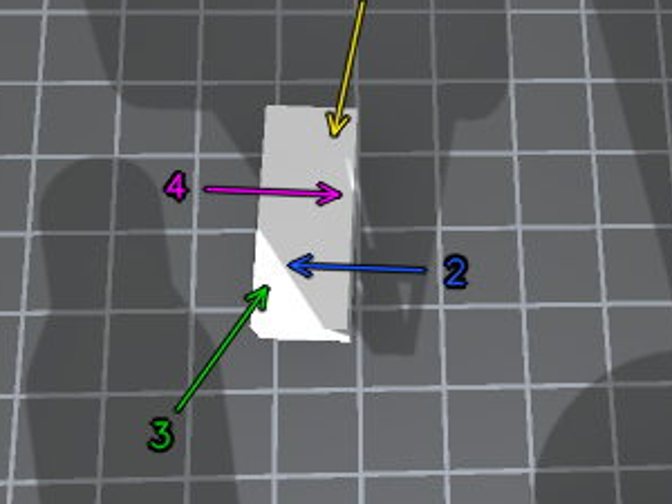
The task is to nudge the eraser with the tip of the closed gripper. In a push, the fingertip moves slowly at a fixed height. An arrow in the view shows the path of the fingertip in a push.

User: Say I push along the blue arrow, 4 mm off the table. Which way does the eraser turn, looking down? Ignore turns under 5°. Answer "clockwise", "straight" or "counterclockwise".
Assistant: clockwise
